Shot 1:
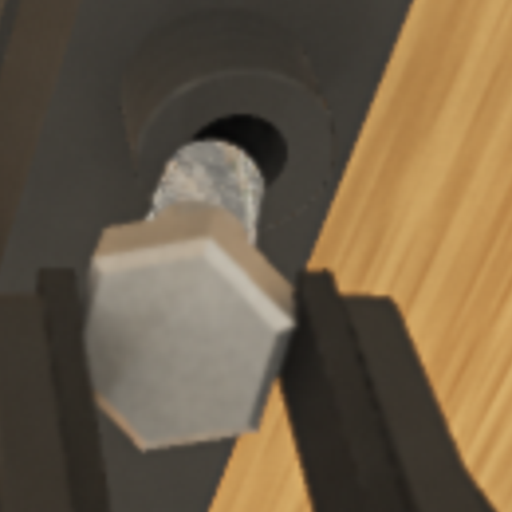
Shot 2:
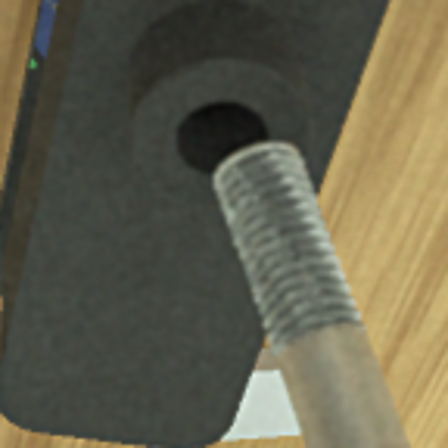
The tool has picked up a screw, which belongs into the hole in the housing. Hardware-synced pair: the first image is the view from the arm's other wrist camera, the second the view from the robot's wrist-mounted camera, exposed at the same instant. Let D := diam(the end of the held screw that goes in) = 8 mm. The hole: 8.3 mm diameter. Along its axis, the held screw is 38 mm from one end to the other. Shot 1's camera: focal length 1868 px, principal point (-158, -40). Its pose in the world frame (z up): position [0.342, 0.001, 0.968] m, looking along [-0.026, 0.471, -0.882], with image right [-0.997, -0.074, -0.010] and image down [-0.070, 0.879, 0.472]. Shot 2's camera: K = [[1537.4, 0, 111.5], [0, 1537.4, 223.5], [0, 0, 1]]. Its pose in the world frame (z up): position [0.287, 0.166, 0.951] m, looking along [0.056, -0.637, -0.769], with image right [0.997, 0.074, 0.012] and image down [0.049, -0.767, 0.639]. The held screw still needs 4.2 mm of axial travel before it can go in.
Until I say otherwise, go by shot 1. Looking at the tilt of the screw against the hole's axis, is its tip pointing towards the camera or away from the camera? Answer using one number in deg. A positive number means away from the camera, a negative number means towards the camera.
22.9

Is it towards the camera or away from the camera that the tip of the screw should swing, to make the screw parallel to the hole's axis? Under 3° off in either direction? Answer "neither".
towards

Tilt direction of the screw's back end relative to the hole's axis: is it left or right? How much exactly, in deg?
left, 6.9°

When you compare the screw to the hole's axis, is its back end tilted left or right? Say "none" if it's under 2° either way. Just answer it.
left
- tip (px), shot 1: (211, 186)
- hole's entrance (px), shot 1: (236, 156)
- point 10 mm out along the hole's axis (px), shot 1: (259, 229)
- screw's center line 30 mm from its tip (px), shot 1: (184, 305)
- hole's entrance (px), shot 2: (221, 139)
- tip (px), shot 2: (256, 166)
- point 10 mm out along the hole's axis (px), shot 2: (229, 209)
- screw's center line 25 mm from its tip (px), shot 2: (349, 423)
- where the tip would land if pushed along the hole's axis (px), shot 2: (252, 138)
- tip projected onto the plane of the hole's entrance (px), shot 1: (203, 157)
